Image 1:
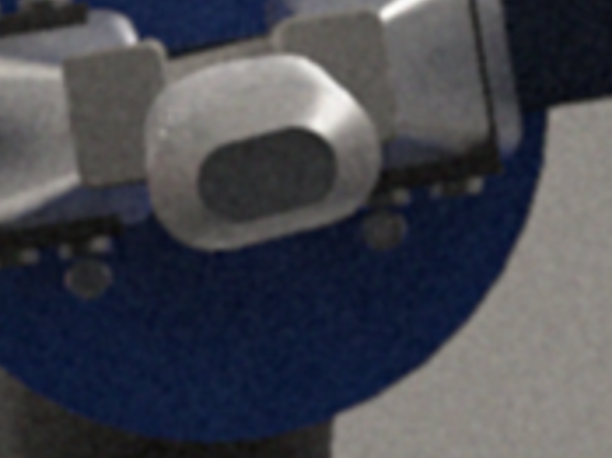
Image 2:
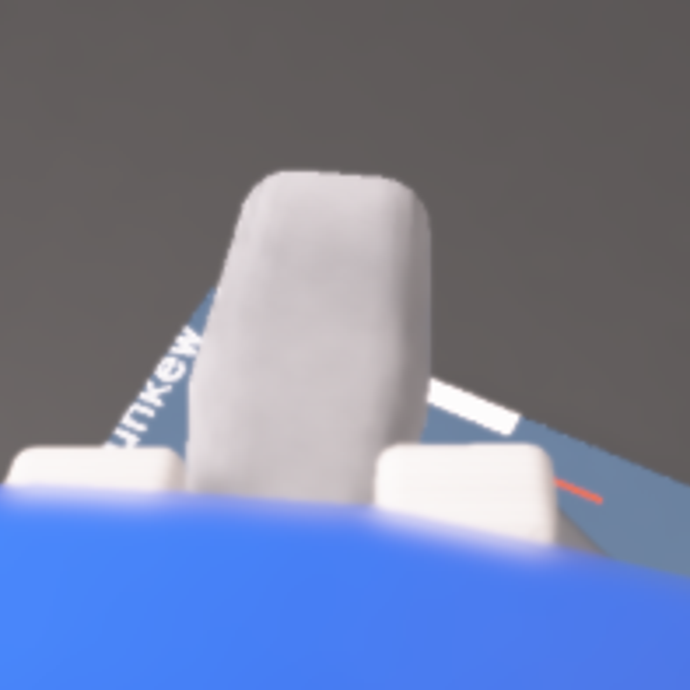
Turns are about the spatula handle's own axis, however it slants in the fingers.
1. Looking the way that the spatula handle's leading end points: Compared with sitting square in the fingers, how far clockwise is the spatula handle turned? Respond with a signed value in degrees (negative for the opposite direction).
+5

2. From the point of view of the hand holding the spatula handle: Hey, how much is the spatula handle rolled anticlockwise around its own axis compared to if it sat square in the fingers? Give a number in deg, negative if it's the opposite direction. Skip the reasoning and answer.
-5
